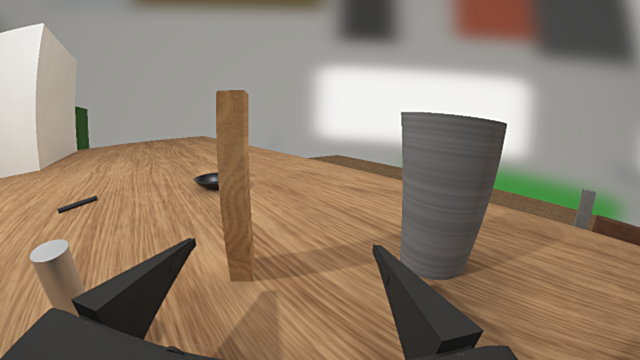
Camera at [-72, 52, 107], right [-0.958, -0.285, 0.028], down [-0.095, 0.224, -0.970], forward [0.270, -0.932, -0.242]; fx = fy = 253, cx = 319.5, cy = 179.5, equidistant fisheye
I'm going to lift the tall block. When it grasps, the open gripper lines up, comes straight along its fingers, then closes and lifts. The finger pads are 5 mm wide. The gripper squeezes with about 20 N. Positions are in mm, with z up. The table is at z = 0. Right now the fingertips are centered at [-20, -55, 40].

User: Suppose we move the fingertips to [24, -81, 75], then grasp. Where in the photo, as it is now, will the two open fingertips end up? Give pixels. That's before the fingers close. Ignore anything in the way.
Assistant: [171, 166] and [311, 167]

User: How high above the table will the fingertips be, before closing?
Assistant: 75 mm

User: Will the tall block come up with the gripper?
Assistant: Yes

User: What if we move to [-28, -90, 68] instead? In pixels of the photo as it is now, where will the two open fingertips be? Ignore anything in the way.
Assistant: [236, 180] and [393, 183]

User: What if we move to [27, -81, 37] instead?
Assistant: [175, 217] and [306, 224]

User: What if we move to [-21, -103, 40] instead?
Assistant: [241, 214] and [379, 216]

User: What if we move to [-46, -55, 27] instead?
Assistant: [235, 273] and [415, 273]

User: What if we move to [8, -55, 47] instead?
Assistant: [163, 220] and [323, 229]

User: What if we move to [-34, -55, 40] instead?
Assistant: [214, 247] and [398, 251]
